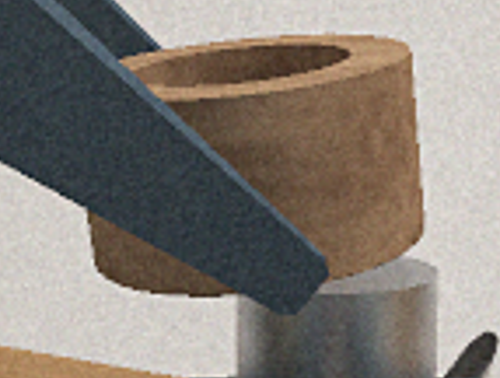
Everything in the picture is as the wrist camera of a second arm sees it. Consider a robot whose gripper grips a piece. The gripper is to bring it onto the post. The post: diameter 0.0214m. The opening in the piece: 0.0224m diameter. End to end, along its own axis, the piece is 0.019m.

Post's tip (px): (337, 270)
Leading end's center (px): (260, 242)
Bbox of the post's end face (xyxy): [235, 250, 438, 293]
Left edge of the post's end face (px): (235, 270)
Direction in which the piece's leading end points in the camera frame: [0.09, 0.95, 0.31]
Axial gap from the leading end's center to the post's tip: 3 mm
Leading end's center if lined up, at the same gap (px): (337, 240)
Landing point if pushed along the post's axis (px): (260, 272)
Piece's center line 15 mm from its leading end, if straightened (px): (259, 97)
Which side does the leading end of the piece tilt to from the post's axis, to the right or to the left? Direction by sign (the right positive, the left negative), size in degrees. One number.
+6
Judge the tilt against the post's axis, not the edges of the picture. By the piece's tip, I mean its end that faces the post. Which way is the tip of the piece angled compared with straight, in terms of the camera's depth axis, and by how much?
Away from the camera, 6°
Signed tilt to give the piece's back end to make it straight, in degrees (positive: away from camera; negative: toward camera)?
+6°
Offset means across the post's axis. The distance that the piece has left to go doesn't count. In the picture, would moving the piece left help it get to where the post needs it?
No
